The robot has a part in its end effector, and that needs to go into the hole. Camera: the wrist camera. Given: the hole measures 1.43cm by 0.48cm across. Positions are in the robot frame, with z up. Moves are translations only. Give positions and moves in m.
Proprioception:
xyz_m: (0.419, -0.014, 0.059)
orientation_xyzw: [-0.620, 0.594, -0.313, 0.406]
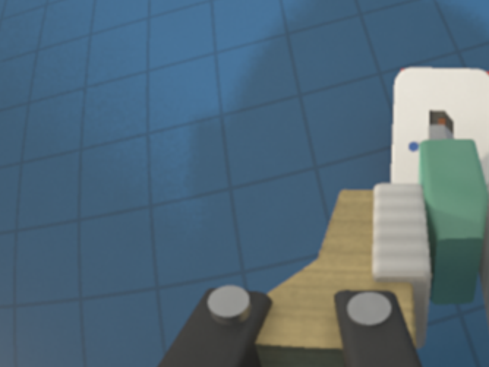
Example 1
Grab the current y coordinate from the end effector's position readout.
-0.014 m
